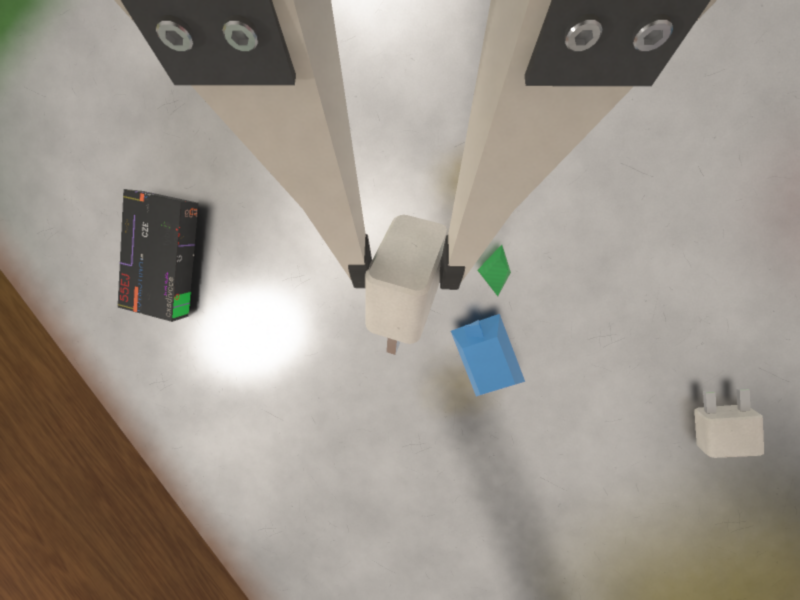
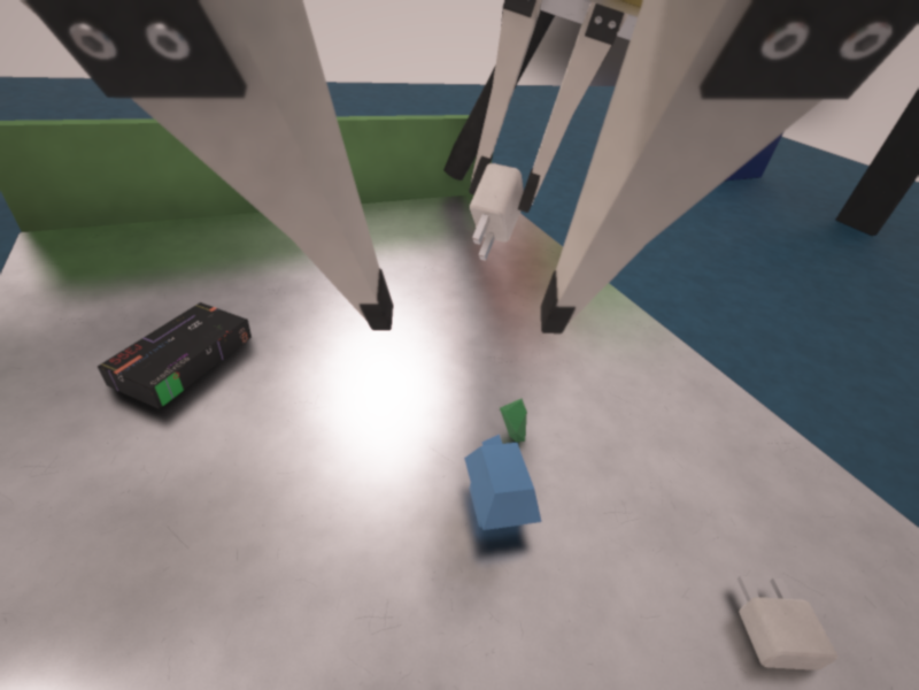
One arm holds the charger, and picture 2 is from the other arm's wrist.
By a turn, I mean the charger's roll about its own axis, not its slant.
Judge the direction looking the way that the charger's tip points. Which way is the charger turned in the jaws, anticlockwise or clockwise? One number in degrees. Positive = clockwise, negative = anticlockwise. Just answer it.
17
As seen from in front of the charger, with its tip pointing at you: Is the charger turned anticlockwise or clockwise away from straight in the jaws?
anticlockwise
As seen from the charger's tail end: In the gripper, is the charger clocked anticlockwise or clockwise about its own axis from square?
clockwise
